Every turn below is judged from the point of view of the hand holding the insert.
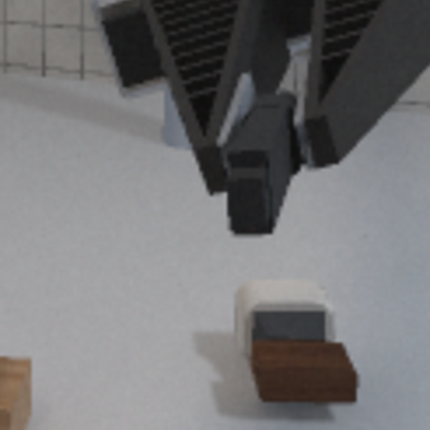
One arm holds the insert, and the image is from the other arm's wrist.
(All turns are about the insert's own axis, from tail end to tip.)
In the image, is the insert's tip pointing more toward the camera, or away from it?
toward

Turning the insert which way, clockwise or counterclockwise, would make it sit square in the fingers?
clockwise
